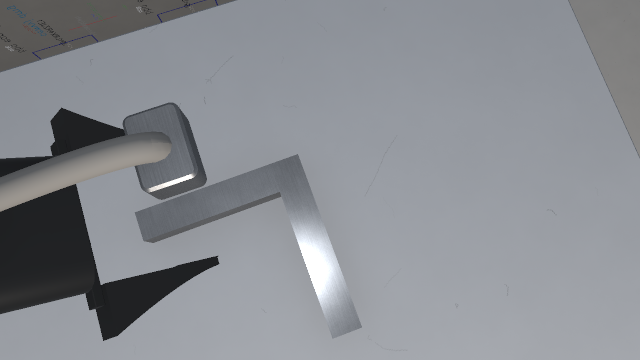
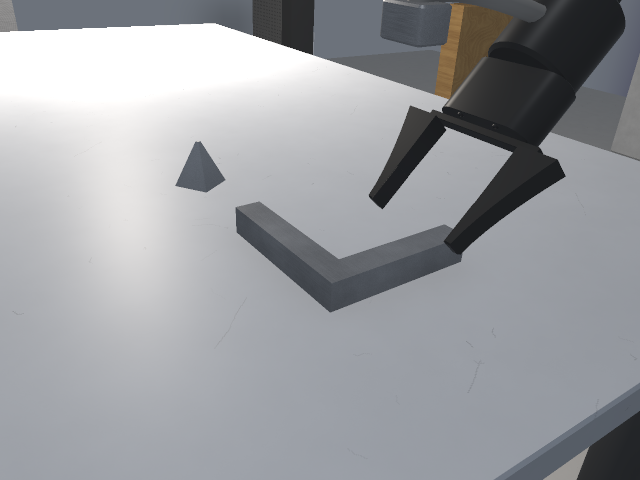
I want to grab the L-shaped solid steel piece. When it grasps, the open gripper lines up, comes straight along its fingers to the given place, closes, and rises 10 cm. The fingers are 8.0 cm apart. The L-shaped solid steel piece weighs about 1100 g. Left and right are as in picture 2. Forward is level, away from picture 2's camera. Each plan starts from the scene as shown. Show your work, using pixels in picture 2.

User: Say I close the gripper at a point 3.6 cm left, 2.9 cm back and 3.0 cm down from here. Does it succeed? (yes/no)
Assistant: Open fingertips: (331, 253) and (396, 305)
Their height above the table: 1.0 cm
Way in: clear.
The fingers overlap it by 2.8 cm from their tips.
Width at the pads: 2.3 cm
Once gripped, the pads press on it head-on.
Weight: about 1100 g
Center of mass: (339, 254)
The pads can hold that.
Answer: yes

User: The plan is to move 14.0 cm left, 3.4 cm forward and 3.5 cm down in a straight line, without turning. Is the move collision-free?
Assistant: Path of the gripper's tip: (410, 224) to (230, 237)
Height above the table: 4.0 cm to 0.5 cm
After 4.6 cm, a finger hits the L-shaped solid steel piece at (388, 255).
Answer: No.

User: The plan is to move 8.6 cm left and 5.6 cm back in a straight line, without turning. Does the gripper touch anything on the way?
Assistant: Path of the gripper's tip: (410, 224) to (292, 258)
Height above the table: 4.0 cm to 4.0 cm
Nothing is in the way.
Answer: No
